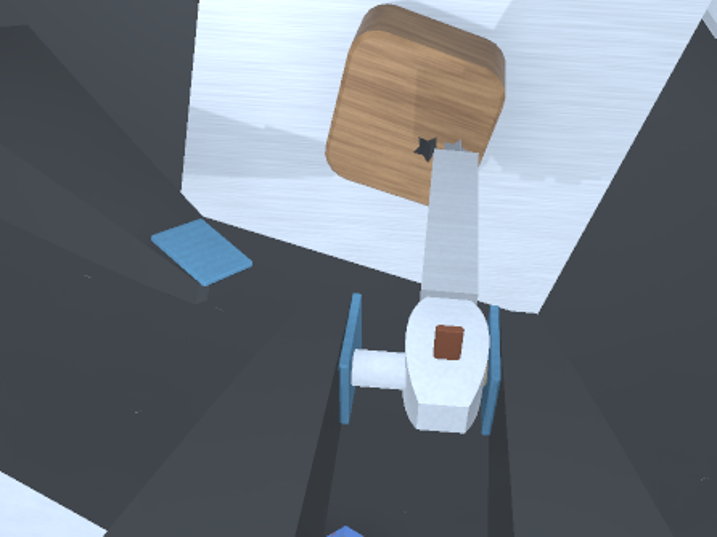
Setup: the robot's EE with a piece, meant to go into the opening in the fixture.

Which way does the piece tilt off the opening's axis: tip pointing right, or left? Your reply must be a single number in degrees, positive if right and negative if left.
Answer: -2.1
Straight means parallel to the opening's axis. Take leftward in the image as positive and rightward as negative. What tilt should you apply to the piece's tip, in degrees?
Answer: -2.1°
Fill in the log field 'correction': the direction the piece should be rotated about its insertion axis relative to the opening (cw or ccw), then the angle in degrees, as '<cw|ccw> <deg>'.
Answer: cw 13.7
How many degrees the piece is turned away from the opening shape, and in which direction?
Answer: 13.7° counterclockwise
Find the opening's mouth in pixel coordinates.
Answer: (427, 148)
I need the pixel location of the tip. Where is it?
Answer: (455, 150)
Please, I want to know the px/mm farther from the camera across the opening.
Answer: 4.3
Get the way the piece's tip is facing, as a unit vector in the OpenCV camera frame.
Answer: [0.03, -0.69, 0.73]
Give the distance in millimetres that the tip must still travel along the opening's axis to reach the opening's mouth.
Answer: 0.3 mm
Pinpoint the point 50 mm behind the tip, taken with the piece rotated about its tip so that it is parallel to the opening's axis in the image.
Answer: (437, 295)
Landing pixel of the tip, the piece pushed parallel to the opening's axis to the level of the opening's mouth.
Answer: (455, 150)
